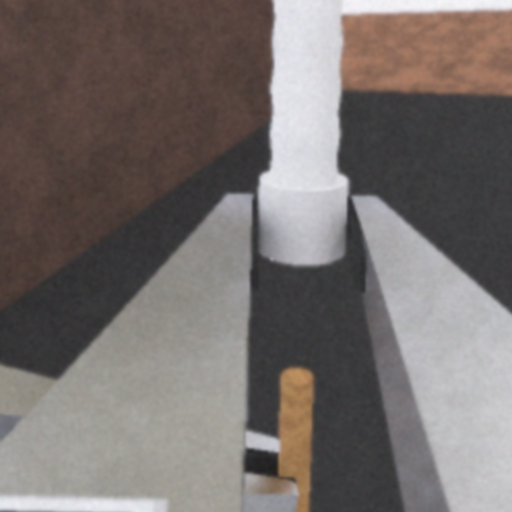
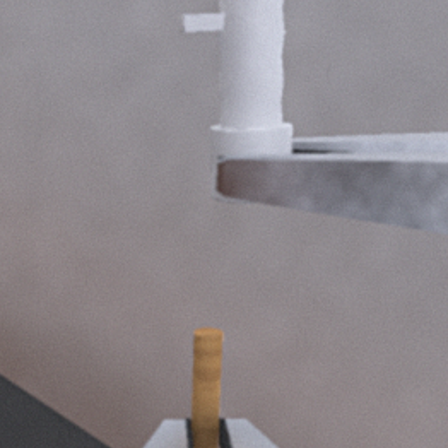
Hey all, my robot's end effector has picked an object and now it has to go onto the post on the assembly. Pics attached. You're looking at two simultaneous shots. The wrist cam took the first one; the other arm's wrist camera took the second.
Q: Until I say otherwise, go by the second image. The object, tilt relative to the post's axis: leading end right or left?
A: Right
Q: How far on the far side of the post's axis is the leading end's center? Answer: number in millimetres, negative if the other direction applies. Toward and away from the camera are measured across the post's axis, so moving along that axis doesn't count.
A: -0.1
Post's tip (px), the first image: [297, 376]
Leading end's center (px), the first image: [301, 250]
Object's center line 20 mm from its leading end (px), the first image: [304, 138]
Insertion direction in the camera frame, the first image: [-0.01, 0.97, 0.23]
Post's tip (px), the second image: [208, 332]
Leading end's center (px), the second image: [250, 195]
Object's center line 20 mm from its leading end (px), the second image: [250, 85]
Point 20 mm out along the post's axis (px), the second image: [212, 237]
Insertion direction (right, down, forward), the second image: [-0.01, 0.93, 0.37]
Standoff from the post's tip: 28.4 mm
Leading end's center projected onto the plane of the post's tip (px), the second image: [242, 334]
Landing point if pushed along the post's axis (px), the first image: [297, 396]
